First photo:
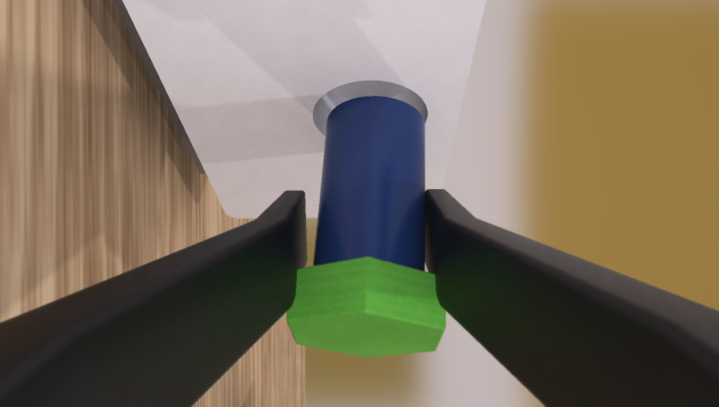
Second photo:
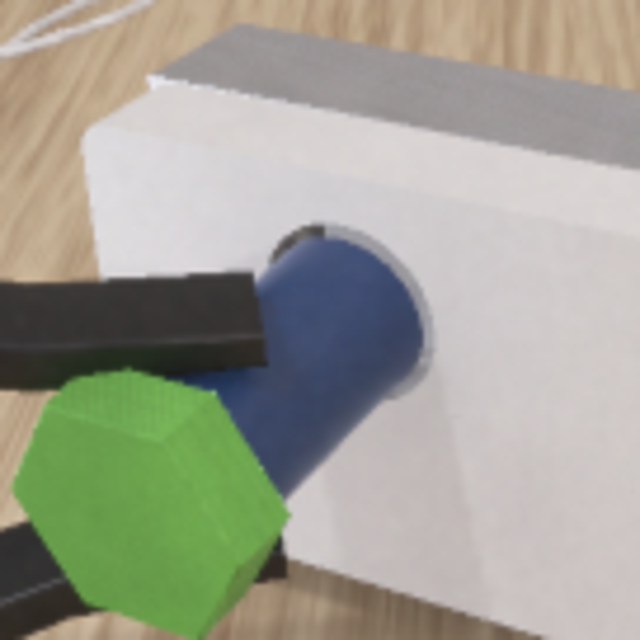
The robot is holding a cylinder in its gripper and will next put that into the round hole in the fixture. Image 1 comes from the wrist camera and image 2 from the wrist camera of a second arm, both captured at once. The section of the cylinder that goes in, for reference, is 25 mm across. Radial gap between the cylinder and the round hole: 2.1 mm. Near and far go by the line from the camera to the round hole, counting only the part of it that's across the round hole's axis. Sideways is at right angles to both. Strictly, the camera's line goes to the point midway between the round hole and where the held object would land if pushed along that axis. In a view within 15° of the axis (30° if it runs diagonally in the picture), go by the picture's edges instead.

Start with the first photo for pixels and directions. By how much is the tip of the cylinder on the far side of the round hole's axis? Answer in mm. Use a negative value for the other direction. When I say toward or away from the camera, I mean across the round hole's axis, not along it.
+1.3

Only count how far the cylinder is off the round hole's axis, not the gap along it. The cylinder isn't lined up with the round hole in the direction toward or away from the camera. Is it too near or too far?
Too far

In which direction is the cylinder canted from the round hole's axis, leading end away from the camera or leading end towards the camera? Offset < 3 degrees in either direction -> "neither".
neither

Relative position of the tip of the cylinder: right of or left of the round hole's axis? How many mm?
Right, 1.4 mm

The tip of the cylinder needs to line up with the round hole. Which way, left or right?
Left

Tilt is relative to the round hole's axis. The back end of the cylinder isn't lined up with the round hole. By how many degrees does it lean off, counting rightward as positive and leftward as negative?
-3°
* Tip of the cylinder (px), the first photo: (375, 126)
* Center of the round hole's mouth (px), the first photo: (370, 117)
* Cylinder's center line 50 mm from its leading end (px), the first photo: (366, 318)
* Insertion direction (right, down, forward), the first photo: [0.00, -0.89, 0.46]
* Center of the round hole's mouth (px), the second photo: (348, 314)
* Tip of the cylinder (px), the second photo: (348, 313)
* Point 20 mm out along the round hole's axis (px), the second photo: (272, 378)
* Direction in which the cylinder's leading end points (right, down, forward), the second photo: [0.49, -0.48, 0.73]
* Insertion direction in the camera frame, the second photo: [0.49, -0.43, 0.76]
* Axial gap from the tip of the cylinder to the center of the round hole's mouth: 2.0 mm
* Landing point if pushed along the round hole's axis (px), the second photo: (355, 307)
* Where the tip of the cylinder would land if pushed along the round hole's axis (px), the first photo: (375, 120)

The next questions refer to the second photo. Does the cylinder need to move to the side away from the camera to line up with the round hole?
Yes

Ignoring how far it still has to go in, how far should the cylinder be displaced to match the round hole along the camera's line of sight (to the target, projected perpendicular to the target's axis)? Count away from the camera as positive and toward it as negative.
+1.9 mm

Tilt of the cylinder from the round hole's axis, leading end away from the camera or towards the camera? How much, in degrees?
Towards, 2 degrees

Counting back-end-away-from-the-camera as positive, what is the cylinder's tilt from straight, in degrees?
2 degrees
